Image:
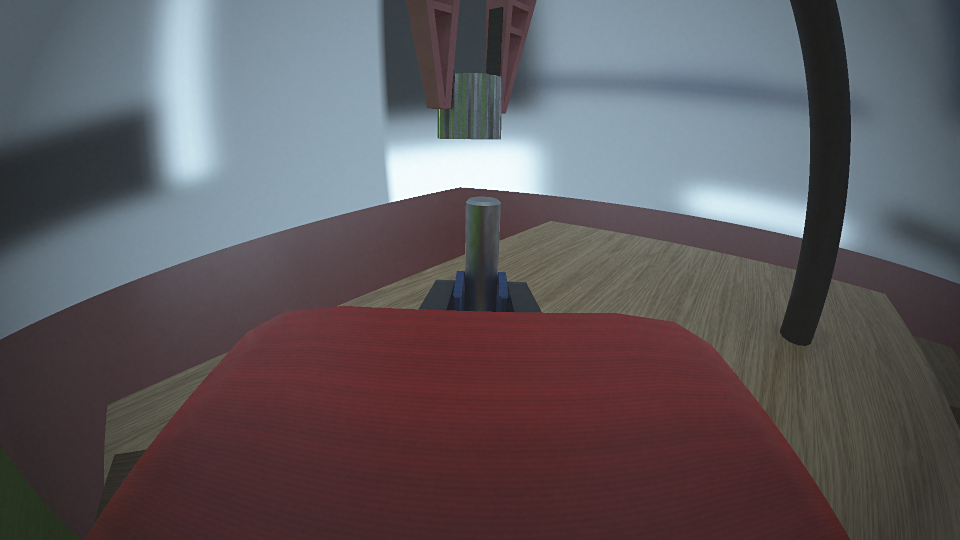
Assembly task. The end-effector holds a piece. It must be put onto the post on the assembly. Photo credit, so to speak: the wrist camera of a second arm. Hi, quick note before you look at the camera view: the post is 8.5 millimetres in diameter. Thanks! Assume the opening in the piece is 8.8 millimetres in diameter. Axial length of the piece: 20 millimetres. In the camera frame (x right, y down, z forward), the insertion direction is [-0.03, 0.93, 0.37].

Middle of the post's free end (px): x=483, y=199
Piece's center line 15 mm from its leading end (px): x=470, y=91
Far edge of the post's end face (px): x=483, y=196
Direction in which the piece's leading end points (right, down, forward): [-0.02, 0.93, 0.38]
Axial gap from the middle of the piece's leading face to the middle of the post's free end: 14.0 mm
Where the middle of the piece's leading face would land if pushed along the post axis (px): x=468, y=181
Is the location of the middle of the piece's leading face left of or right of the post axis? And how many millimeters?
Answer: Left, 4.2 mm
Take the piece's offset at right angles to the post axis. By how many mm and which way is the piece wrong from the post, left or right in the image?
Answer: 4.2 mm left
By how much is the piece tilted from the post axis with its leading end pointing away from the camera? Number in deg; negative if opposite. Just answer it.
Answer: 0
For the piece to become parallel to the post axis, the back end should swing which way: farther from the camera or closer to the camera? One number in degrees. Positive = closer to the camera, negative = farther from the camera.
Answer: 0
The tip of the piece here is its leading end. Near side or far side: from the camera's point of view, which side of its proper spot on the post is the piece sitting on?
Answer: Far side
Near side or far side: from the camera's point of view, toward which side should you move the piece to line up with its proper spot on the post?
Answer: Near side
